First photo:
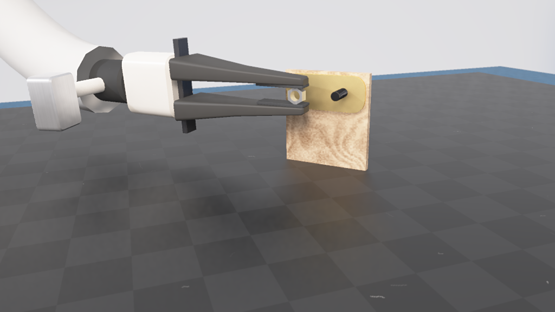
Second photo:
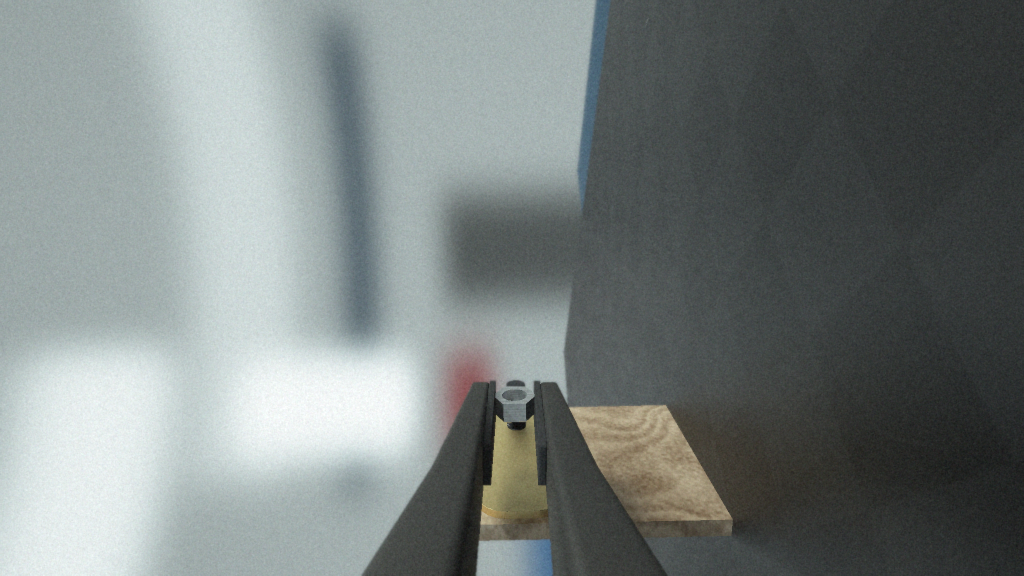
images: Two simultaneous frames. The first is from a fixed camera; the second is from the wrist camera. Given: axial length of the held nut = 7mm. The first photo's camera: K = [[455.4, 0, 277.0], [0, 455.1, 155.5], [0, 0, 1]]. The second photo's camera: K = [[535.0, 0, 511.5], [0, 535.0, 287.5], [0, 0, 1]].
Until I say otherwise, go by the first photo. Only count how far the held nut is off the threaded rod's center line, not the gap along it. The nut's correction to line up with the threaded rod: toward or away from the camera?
Toward
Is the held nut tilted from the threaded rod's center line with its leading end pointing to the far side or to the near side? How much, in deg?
Near side, 1.0°
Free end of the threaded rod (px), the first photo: (335, 96)
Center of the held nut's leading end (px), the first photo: (298, 94)
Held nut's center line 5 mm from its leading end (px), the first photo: (295, 95)
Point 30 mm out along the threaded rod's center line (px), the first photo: (319, 103)
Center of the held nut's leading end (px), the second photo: (515, 413)
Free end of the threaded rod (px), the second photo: (515, 383)
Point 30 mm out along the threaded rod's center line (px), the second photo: (513, 311)
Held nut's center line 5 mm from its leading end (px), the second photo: (514, 399)
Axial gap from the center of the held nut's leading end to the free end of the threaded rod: 3.1 mm
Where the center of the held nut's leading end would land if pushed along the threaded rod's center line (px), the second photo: (515, 421)
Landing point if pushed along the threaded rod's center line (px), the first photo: (300, 93)
